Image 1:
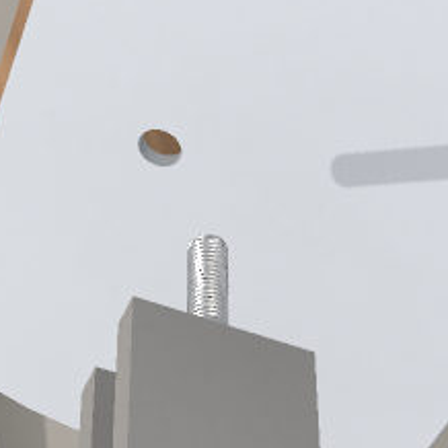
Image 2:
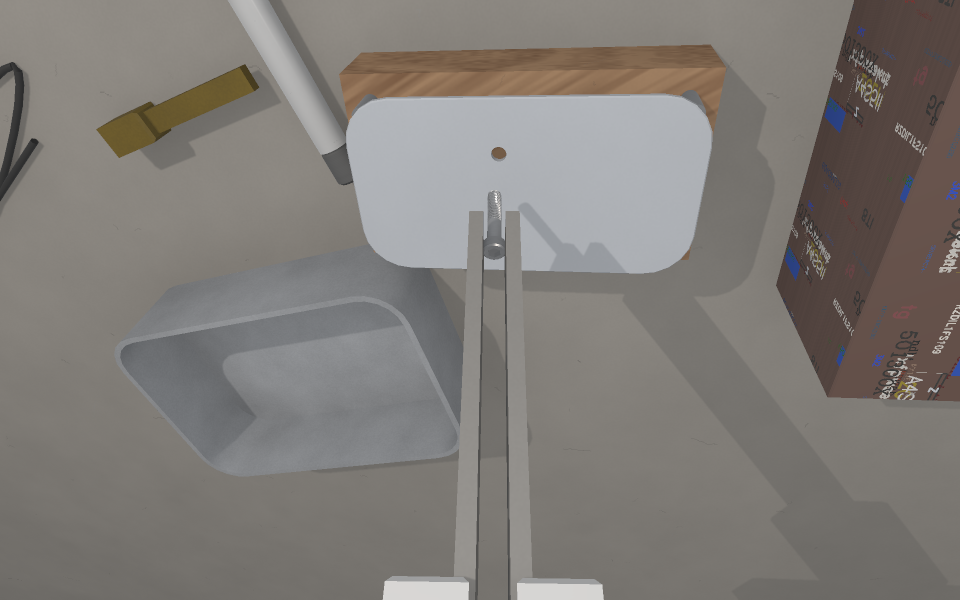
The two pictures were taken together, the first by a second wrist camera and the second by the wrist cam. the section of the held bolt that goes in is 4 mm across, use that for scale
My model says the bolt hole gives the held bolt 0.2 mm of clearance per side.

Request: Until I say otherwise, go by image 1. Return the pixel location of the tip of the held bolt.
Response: (207, 248)
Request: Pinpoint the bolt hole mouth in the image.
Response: (159, 148)
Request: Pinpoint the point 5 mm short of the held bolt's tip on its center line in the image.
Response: (207, 284)
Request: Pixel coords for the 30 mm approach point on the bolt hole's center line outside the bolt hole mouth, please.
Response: (67, 355)
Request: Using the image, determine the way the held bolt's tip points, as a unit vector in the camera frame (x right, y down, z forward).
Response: [0.02, -0.78, 0.62]
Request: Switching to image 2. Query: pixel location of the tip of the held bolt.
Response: (494, 194)
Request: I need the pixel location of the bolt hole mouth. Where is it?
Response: (498, 154)
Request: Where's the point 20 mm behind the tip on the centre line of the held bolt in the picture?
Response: (494, 245)
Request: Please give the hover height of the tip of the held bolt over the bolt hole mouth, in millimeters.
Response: 9.5 mm
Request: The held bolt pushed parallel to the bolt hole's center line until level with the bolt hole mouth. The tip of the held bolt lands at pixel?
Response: (497, 179)
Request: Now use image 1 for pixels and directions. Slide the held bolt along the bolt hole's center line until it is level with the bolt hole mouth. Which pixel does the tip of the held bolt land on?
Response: (232, 186)
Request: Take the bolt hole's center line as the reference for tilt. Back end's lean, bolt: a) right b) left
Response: a
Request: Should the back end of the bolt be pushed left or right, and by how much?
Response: Left, 14°
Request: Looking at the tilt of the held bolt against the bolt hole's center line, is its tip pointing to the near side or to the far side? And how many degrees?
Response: Far side, 5 deg
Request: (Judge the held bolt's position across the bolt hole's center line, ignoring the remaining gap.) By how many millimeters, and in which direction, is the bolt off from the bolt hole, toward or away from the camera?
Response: 0.8 mm away from the camera
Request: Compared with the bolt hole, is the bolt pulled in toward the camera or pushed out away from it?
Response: Pushed out
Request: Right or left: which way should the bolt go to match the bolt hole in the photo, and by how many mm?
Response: Left, 8.1 mm
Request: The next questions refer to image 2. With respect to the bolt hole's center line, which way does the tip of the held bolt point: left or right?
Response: Left
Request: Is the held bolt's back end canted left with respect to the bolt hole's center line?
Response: No
